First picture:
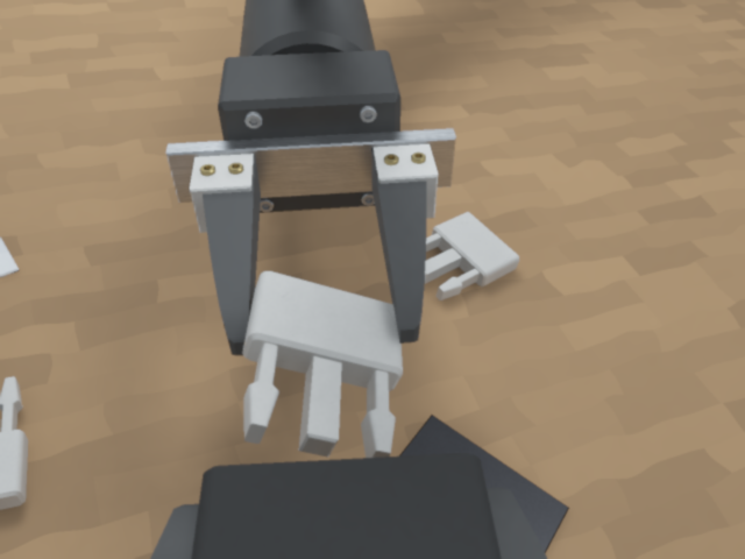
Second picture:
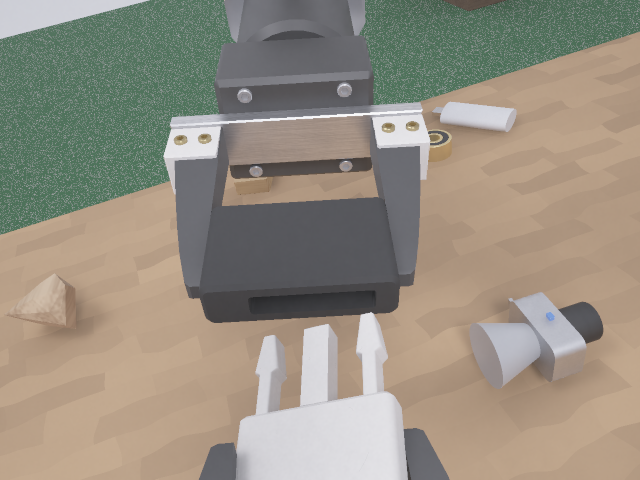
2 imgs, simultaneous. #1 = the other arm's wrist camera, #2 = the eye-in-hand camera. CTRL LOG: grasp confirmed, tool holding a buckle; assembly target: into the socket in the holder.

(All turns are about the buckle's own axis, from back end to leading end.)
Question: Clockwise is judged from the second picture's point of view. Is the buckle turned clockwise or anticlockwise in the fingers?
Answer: Anticlockwise
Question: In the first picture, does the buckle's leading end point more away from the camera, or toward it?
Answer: Toward
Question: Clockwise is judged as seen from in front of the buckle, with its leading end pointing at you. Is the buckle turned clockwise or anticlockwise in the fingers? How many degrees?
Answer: Clockwise, 21°
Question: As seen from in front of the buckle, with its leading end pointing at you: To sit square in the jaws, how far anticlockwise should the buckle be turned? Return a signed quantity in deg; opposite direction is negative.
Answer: +21
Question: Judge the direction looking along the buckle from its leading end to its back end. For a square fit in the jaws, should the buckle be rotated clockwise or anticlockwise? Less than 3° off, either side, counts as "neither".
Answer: Anticlockwise
